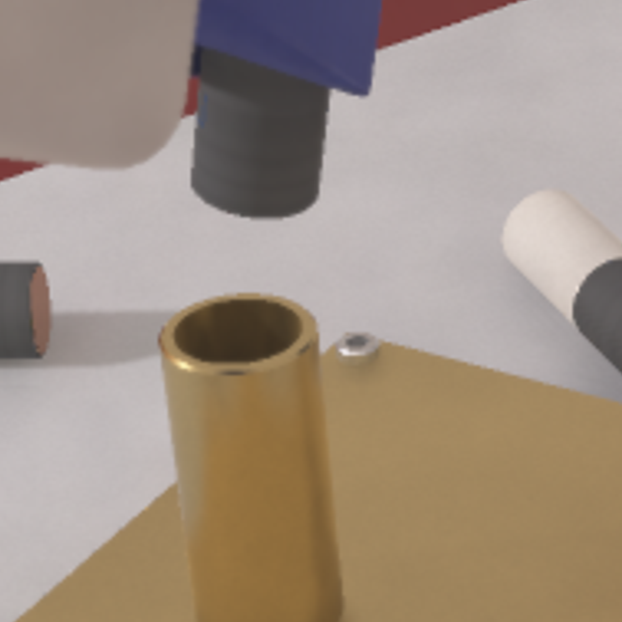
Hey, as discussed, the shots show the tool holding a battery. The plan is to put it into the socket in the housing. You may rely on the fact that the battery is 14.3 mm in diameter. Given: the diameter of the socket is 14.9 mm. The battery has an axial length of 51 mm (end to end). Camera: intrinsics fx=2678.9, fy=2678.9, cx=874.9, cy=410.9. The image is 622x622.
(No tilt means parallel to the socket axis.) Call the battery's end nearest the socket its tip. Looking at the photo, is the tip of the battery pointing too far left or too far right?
It's pointing too far left.
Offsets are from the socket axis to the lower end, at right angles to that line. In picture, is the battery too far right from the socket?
Yes
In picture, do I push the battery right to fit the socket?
No
